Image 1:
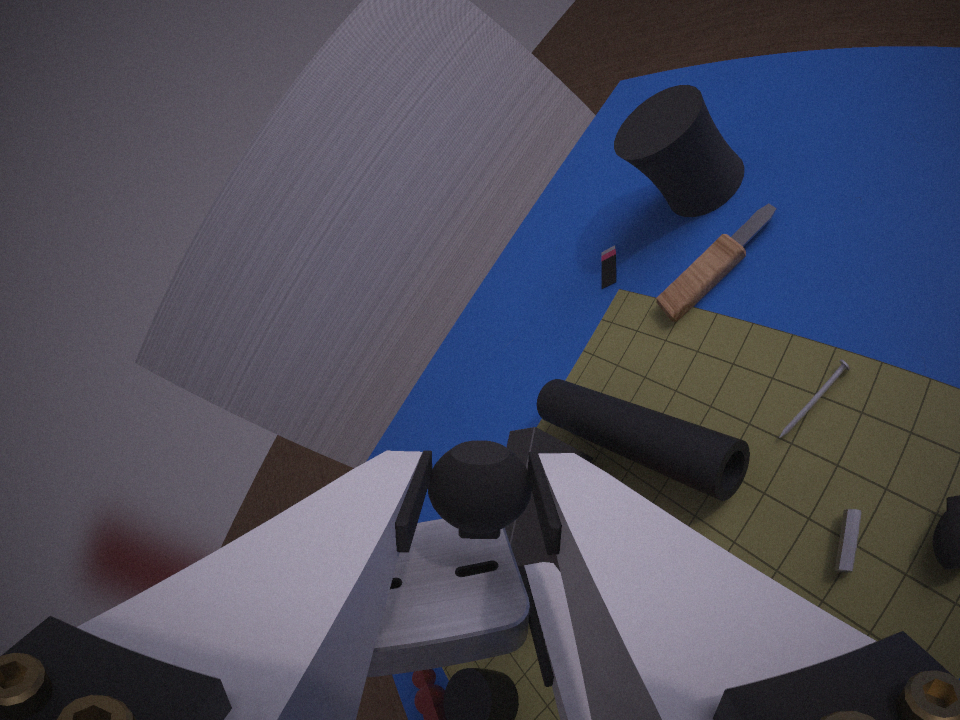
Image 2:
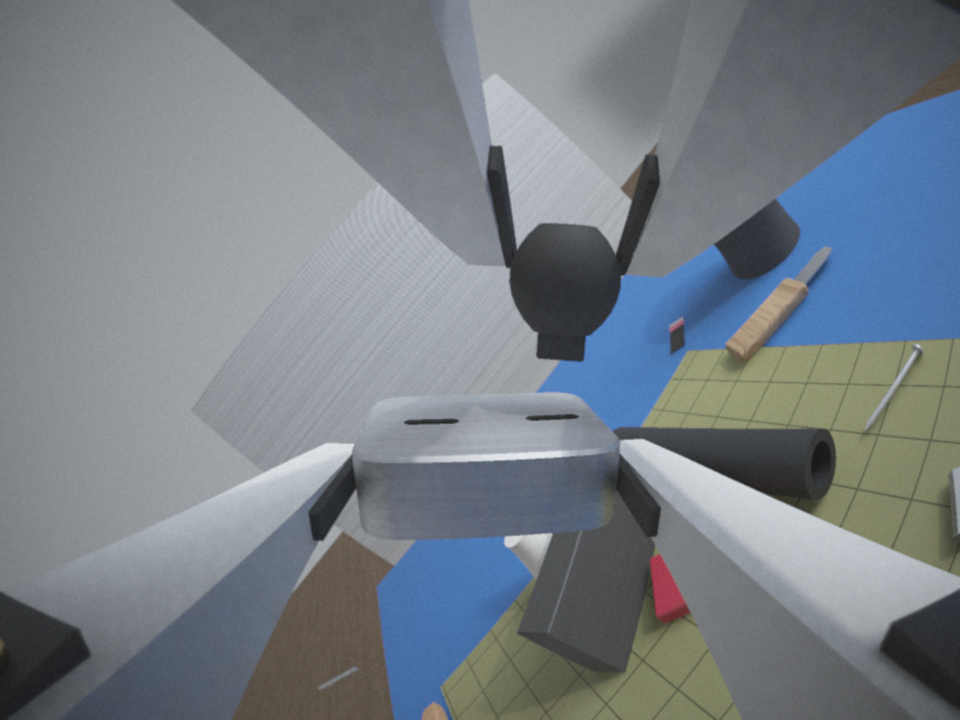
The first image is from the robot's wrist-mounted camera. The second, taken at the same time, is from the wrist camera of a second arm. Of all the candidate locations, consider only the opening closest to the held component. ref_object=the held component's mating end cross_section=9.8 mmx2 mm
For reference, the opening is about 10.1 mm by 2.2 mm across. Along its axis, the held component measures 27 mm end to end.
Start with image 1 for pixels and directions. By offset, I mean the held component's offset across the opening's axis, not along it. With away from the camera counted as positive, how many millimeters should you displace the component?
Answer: -1.7 mm
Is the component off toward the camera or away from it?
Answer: away
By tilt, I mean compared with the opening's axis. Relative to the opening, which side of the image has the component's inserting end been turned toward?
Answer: Left
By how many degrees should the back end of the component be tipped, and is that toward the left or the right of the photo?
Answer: 3°, toward the left.
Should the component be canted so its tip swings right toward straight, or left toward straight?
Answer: Right
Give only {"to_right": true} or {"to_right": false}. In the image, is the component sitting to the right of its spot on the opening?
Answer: {"to_right": true}
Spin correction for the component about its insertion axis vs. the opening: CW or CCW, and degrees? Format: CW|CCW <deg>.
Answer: CCW 13
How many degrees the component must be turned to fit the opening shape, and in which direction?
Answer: 13° counterclockwise
